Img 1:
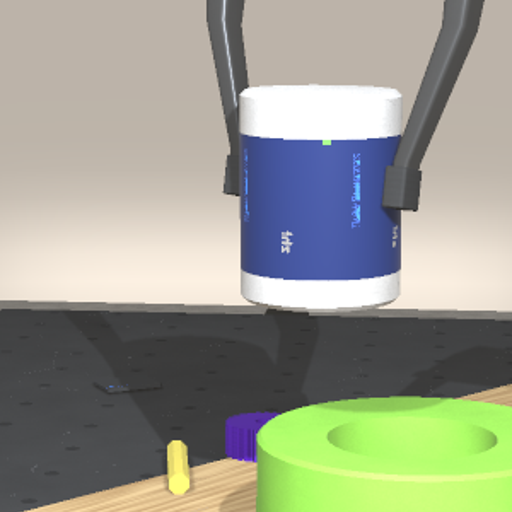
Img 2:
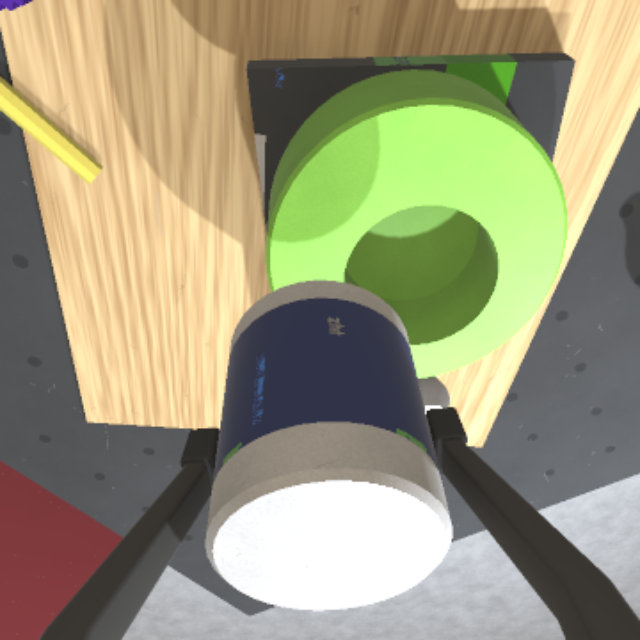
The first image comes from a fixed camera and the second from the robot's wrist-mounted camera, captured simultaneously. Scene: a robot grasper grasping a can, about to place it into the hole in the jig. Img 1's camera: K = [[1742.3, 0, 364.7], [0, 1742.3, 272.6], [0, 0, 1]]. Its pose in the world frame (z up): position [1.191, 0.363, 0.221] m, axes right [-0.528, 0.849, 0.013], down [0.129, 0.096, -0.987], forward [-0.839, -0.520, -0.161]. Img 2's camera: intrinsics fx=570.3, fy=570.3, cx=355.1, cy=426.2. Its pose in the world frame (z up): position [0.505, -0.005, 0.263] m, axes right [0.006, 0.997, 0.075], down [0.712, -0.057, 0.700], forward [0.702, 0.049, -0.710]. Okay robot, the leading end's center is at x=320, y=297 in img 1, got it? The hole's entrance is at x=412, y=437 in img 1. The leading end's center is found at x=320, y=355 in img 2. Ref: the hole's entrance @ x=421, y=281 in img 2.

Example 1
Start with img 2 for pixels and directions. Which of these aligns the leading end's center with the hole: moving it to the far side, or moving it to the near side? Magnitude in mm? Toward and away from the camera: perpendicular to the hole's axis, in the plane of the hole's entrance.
Far side, 9 mm
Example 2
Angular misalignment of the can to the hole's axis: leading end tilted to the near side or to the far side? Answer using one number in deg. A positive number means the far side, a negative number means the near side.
-0.6
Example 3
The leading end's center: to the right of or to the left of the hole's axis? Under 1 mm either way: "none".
Left
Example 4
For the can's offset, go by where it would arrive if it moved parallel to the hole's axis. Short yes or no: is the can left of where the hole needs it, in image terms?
Yes
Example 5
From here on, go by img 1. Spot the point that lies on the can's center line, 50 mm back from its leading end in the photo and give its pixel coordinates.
x=320, y=170
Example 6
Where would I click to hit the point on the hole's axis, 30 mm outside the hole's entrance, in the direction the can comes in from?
x=413, y=360
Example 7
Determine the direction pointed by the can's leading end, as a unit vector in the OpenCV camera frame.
[-0.01, 0.99, 0.17]
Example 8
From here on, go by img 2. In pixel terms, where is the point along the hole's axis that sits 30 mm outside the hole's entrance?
x=433, y=322
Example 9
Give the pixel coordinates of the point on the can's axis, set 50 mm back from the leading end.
x=326, y=462
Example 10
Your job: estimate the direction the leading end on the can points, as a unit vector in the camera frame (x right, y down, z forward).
[-0.08, -0.71, 0.70]
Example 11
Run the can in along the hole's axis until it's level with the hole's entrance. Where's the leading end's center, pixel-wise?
x=317, y=282
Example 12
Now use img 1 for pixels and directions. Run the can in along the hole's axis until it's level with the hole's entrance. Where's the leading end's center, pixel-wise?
x=319, y=420
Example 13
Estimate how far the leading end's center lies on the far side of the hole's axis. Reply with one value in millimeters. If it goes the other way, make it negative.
+24
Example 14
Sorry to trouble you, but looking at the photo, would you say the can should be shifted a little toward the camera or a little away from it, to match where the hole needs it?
toward
